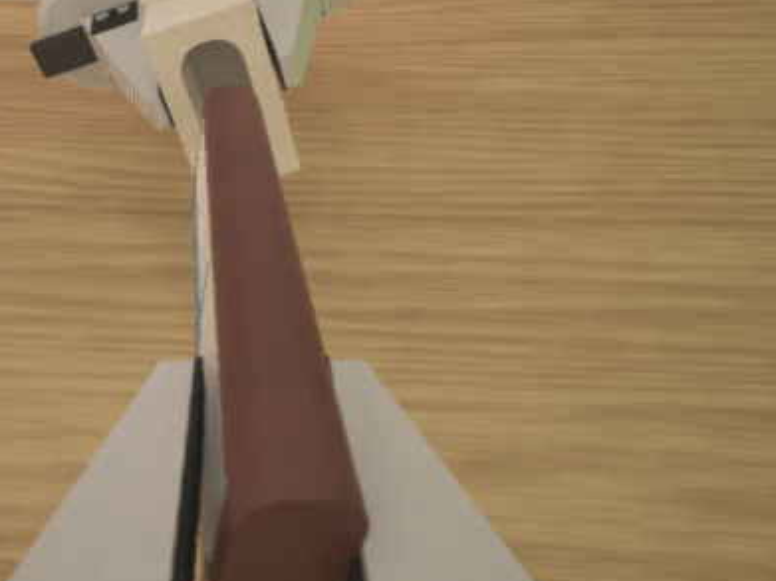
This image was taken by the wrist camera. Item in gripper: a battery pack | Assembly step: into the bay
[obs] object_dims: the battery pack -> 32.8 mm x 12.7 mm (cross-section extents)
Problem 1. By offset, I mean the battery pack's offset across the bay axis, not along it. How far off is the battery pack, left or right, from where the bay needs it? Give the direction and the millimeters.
2 mm left
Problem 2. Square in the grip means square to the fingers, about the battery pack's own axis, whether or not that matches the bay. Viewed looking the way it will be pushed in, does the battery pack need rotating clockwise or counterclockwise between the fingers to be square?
counterclockwise
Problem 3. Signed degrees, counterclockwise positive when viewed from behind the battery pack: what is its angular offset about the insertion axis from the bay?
-25.2
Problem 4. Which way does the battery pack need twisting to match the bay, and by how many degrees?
Counterclockwise, 25.2°
